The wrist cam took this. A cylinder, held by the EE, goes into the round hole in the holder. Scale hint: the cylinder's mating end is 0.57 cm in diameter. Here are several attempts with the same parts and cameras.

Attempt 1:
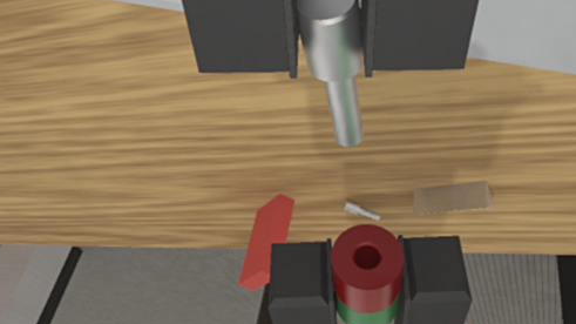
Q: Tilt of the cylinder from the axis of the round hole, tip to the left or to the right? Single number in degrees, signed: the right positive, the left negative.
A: 5

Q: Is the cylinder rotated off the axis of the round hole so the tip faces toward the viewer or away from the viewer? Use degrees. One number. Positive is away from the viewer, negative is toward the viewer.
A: 3

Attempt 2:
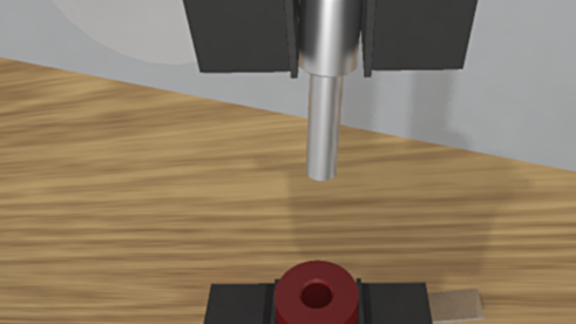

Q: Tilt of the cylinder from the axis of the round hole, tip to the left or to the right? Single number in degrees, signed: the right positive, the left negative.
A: -4

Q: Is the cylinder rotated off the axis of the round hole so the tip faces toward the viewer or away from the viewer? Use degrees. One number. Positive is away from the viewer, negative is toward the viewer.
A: -7

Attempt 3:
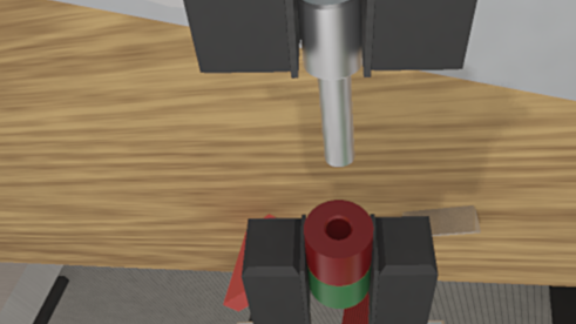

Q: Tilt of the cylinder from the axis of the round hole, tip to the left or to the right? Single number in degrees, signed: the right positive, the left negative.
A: 2

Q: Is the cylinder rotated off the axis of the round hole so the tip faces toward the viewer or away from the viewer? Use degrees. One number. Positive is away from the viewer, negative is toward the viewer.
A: -5

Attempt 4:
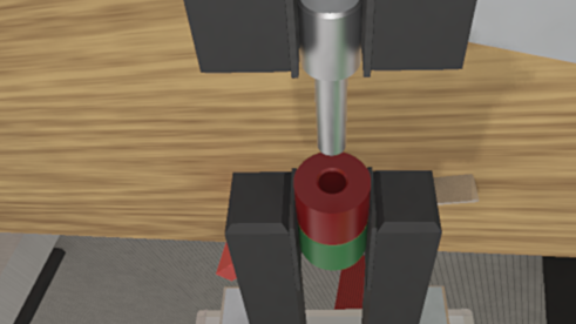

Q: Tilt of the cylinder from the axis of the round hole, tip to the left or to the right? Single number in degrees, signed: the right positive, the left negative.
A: 0

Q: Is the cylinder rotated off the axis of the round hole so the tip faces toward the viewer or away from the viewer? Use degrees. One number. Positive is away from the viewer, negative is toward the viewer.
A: 0

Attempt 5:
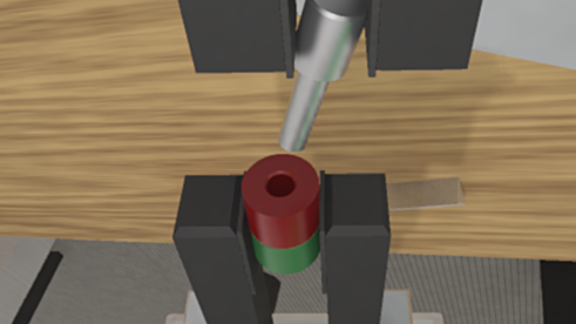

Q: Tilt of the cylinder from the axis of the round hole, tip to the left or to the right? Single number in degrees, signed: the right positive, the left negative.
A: -15

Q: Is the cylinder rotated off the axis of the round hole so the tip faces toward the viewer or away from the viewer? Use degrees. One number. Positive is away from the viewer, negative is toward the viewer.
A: 3

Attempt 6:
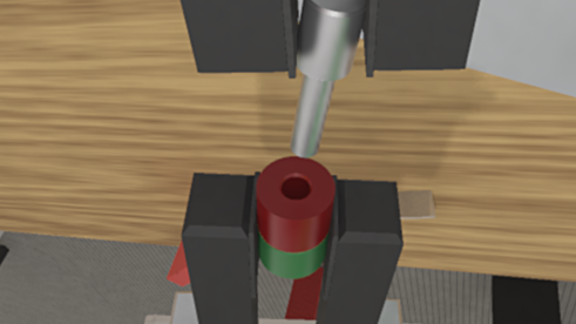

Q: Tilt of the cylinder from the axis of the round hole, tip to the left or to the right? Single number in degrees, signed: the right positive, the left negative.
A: -5

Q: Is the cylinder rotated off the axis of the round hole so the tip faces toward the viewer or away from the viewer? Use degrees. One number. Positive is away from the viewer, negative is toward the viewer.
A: -1

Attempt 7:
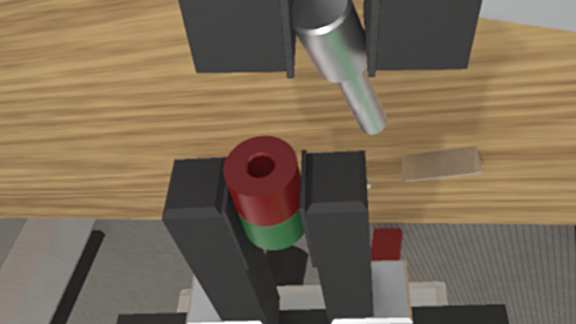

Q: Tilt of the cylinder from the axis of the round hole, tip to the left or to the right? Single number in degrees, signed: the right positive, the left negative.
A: 14

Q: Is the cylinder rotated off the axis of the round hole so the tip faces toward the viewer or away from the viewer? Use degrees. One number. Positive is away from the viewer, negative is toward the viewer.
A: 6

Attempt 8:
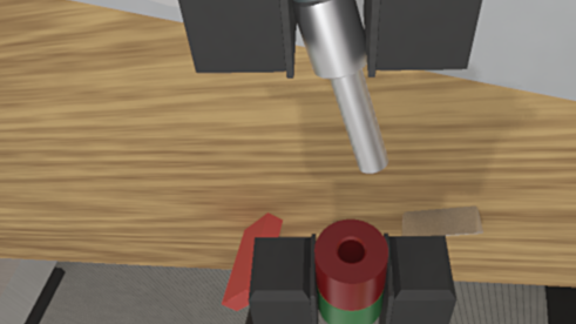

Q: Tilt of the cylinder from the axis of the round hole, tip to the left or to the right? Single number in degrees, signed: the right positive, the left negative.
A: 17

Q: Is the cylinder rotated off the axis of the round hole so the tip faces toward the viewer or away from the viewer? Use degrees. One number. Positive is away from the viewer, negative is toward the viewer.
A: -12
